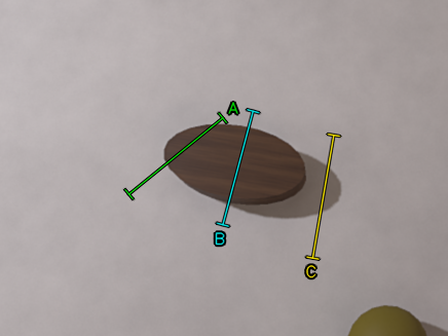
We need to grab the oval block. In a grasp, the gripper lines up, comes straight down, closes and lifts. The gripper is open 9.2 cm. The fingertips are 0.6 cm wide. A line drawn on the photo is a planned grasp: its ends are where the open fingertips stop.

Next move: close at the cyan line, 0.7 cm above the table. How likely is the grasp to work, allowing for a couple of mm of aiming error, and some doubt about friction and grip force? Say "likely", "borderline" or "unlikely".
likely
